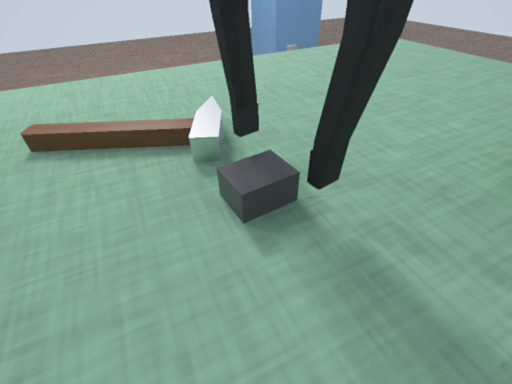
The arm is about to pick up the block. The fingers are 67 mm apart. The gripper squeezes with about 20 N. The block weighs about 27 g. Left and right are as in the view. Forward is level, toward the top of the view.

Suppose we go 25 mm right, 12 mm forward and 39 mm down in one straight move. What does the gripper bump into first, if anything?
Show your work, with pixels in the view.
Path of the gripper's tip: (279, 152) to (310, 187)
Height above the table: 27 mm to -12 mm
After 33 mm, a finger hits the table at (346, 197).
Answer: The table
